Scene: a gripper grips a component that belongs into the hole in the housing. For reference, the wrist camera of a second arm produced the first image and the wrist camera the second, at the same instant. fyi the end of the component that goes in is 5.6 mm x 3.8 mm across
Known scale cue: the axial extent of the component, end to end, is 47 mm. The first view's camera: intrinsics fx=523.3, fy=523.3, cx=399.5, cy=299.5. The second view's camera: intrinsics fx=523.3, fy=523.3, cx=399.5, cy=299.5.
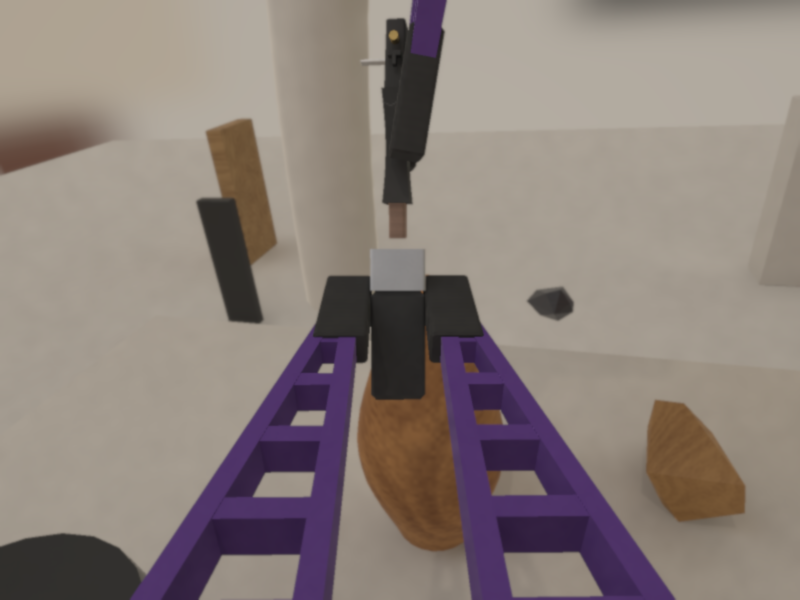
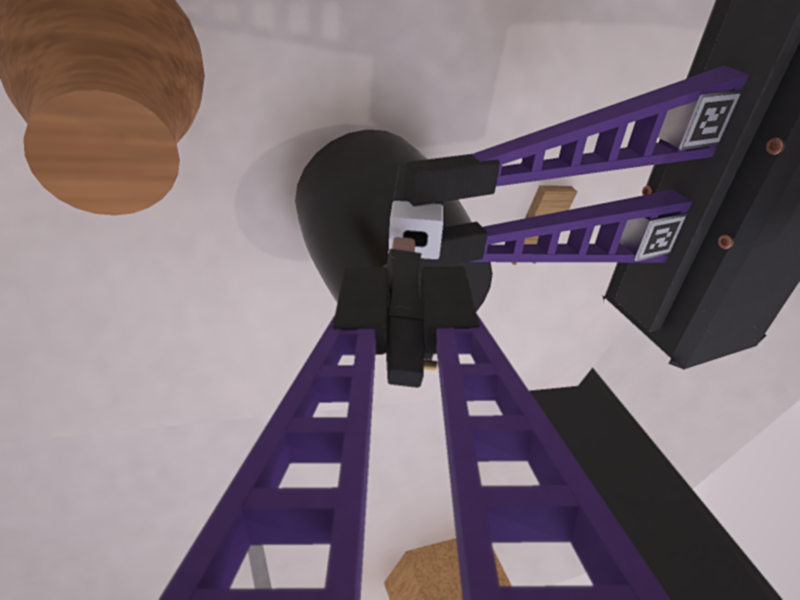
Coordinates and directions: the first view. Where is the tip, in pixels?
(398,238)

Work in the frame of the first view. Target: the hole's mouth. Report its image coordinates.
(397,250)

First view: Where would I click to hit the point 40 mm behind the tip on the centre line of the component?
(397,59)

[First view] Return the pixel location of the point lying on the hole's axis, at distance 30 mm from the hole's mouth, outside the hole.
(397,117)

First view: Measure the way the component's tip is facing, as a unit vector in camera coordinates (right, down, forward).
[0.00, 0.99, 0.12]

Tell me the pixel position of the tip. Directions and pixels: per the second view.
(403,243)

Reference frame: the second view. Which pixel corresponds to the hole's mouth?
(415,238)

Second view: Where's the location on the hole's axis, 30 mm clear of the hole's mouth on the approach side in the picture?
(409,311)

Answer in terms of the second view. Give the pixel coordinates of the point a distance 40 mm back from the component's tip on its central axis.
(405,351)

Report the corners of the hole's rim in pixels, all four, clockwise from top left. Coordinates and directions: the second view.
(403,230), (427,232), (426,246), (402,245)

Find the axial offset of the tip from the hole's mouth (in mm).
3 mm

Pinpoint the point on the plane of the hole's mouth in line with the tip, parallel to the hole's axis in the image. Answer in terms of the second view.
(403,237)

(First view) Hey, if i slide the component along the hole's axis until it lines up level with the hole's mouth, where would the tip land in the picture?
(398,250)

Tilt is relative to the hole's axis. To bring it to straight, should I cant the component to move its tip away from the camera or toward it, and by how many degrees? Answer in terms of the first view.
Tip toward the camera, 4°

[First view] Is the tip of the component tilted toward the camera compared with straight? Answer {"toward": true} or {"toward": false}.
{"toward": false}

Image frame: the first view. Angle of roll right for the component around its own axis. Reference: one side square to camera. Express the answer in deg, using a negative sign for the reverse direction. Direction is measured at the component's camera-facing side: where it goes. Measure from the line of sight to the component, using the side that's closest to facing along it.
-7

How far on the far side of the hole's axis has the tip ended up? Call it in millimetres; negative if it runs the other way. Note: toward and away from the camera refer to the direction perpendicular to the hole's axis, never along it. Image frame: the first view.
3

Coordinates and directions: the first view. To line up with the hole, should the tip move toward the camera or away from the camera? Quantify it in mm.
toward, 3 mm

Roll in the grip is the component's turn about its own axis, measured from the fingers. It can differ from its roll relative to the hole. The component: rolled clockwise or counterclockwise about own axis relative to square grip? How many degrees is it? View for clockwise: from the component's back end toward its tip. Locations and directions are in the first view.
clockwise, 11°

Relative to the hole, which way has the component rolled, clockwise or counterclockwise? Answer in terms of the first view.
clockwise

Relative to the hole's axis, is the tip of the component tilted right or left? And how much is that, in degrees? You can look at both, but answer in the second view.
left, 4°
